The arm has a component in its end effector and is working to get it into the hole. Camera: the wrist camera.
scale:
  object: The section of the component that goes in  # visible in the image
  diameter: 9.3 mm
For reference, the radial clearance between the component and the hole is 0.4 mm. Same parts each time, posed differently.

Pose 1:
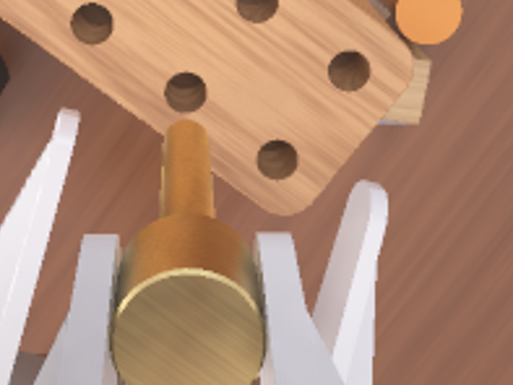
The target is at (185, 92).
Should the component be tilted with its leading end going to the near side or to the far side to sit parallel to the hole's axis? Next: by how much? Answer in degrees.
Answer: 0°
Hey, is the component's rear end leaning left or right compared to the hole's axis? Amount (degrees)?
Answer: 0°
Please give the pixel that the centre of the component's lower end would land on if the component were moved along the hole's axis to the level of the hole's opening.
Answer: (185, 92)

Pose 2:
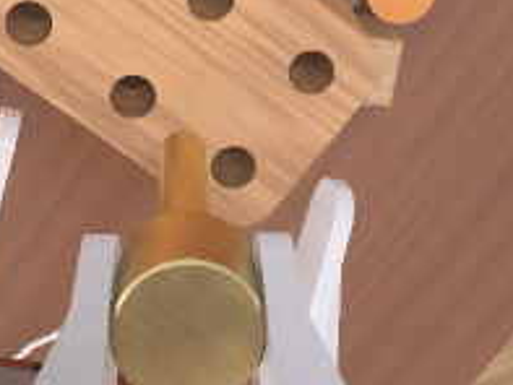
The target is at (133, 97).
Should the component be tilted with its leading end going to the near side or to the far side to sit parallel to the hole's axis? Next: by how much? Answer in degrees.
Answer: Near side, 6°
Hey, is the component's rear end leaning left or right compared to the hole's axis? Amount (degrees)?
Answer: Left, 1°
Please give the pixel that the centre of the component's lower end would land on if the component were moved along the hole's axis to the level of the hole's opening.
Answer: (181, 126)

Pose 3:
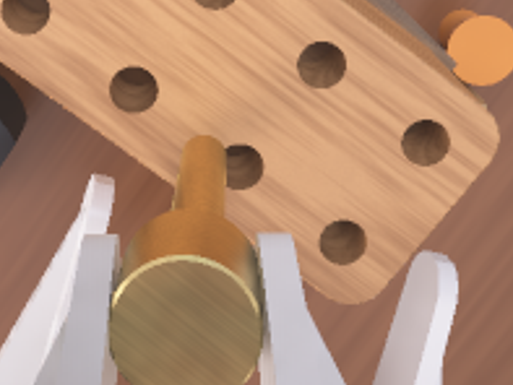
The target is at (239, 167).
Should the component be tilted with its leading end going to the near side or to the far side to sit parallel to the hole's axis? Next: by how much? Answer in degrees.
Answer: Near side, 4°
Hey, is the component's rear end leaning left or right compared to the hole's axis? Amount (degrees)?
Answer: Left, 3°
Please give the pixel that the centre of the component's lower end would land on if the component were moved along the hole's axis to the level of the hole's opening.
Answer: (203, 150)
